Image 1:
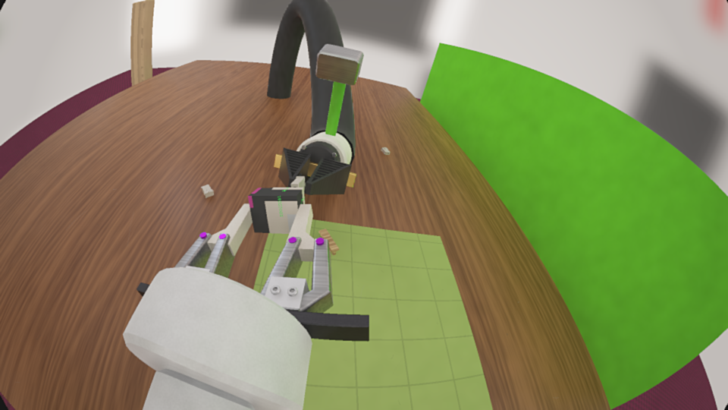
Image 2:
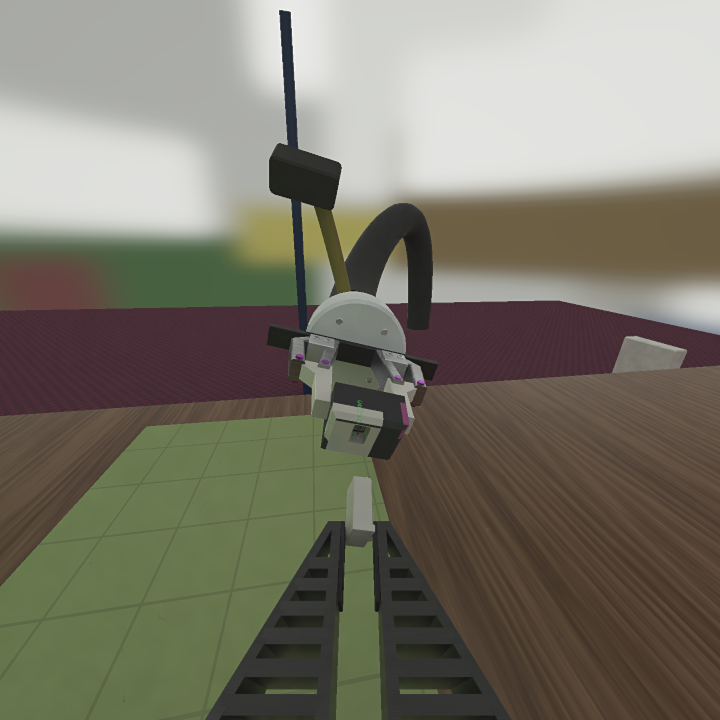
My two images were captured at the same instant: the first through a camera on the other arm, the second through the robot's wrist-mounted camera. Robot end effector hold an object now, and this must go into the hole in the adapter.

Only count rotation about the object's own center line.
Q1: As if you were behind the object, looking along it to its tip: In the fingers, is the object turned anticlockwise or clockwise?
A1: clockwise

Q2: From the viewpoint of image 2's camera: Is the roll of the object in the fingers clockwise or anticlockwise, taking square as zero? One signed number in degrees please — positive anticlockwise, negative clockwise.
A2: -15

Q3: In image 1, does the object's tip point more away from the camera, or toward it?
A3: toward
